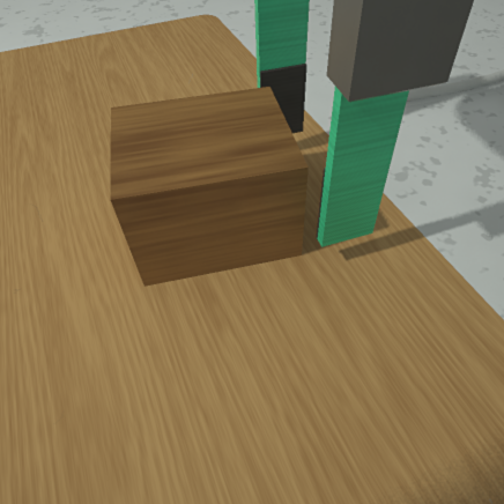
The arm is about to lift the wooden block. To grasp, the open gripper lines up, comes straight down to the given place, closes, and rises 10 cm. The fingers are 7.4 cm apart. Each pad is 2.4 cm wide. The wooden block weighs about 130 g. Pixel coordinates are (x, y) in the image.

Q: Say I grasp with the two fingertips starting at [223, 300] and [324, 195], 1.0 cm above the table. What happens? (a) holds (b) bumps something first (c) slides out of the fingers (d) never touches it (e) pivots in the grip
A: c
